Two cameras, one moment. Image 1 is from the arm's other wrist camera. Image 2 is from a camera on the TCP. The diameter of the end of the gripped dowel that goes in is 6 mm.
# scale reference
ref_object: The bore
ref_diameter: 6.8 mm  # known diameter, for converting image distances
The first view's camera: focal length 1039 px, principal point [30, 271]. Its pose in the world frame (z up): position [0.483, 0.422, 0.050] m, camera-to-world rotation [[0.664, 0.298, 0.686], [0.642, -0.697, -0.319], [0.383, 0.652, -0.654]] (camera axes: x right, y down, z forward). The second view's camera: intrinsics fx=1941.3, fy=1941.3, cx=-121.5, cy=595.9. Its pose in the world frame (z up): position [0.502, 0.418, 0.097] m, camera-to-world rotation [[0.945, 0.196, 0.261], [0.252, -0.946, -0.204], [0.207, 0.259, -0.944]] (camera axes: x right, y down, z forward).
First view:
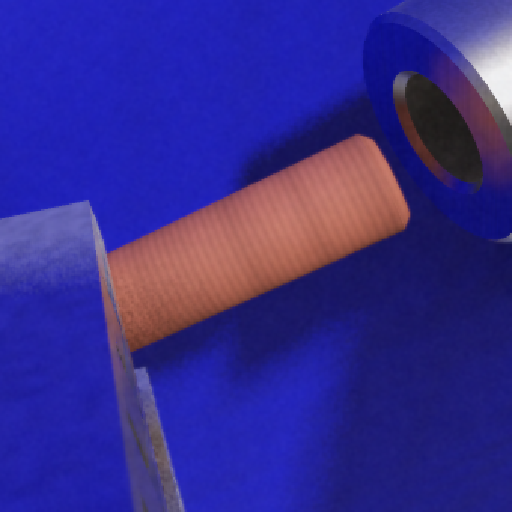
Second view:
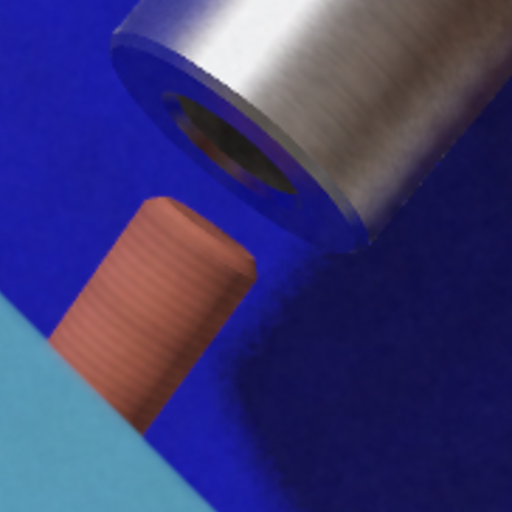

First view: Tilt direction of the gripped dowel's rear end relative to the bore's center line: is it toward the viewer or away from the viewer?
Away

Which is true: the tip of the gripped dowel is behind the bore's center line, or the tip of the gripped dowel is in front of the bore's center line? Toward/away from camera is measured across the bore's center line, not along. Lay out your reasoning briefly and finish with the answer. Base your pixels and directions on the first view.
The first view: tip at [390, 177], bore at [436, 133]
The second view: tip at [209, 227], bore at [231, 151]
Let g be the gap along the axis, d the offset away from the first view's camera, and s the offset downward in the first view
s ≈ 0.8 mm
In the first view it looks 3.2 mm out along the axis: 0.92 g + 0.38 d = 3.2
In the second view it looks 1.4 mm across the axis (right is positive): 0.58 d + 0.81 s = 1.4
Solving: g = 2.9 mm, d = 1.3 mm
Final answer: Behind

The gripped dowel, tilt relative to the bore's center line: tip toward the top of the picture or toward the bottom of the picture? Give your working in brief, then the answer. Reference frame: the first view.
Tip at [390, 177]
10 mm back along its center line: [226, 253]
If it were straight, that would be at [236, 266]
The difference has a component of 16.0 px toward the top of the picture
At about 17.53 px/mm, that's 16.0 / 17.53 = 0.9 mm
Its rear end leans asin(0.9 / 10) = 5° that way, so its tip points toward the bottom of the picture
Final answer: Down
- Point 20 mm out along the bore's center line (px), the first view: [120, 314]
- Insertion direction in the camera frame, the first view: [0.87, -0.50, 0.01]
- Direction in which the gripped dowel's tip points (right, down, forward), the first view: [0.87, -0.42, -0.26]
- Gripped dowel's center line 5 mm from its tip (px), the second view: [142, 321]
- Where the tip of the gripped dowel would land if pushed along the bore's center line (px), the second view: [254, 174]
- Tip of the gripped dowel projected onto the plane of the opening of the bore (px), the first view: [436, 150]

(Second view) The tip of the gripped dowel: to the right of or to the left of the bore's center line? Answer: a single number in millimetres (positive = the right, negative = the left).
1.4

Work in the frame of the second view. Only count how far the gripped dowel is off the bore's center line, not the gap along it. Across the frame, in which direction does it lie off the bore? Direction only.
right
